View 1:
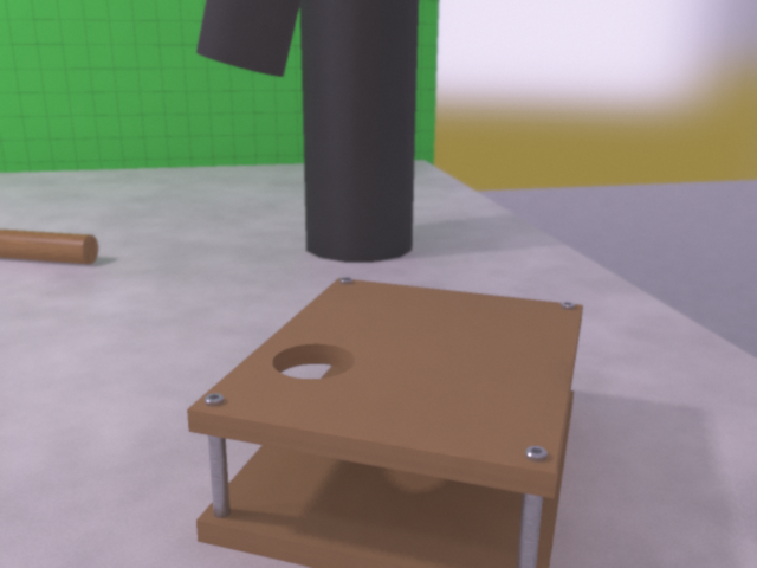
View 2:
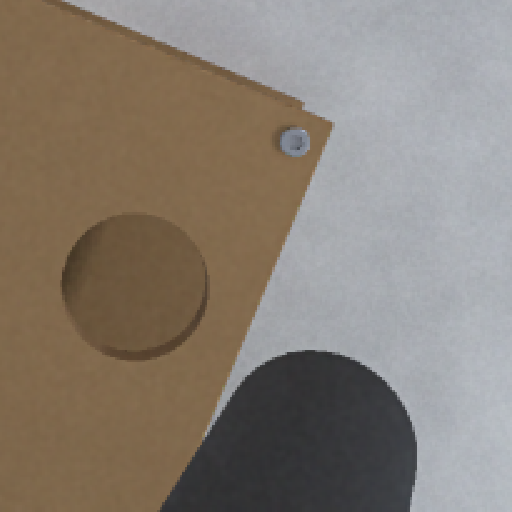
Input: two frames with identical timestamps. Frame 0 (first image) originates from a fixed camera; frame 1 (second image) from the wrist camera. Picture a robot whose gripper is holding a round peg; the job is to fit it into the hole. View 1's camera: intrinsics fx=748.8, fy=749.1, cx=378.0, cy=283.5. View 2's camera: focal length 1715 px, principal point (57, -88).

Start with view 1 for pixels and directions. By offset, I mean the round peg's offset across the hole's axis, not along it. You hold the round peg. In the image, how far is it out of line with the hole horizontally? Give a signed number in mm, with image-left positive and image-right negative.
+19 mm
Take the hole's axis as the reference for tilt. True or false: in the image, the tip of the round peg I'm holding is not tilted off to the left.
False
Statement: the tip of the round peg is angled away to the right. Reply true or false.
false
